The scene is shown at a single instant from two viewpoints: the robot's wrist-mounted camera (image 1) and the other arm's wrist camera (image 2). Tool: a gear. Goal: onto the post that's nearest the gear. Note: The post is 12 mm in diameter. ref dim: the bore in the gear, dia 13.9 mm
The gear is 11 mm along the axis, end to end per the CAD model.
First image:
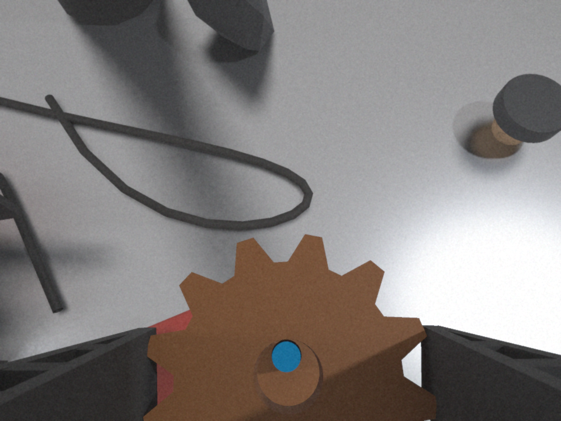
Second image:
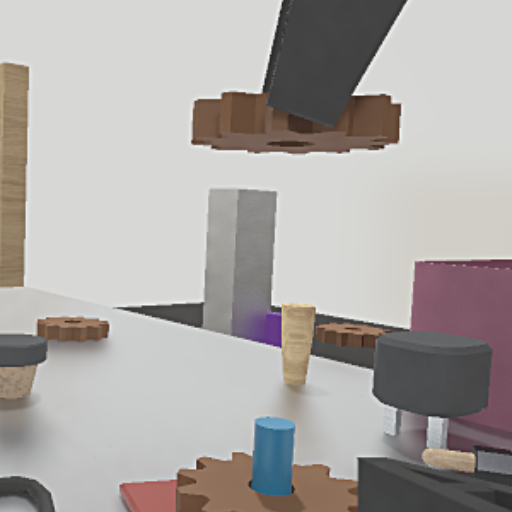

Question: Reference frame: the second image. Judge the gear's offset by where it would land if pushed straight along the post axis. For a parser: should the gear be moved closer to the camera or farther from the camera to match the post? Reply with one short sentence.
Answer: It should be moved closer to the camera.

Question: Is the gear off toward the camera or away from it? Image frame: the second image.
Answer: away

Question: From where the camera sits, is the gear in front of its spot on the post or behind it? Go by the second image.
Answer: behind
